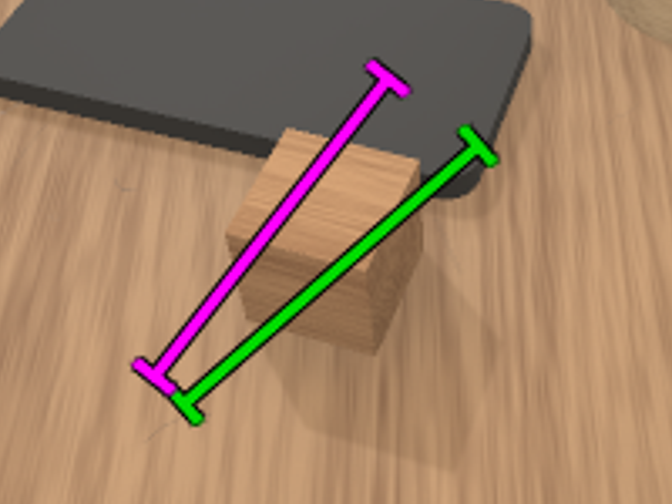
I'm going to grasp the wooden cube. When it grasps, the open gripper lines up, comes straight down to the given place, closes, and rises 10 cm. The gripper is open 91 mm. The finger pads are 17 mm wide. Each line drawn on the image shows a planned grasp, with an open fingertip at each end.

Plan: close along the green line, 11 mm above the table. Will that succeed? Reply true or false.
true
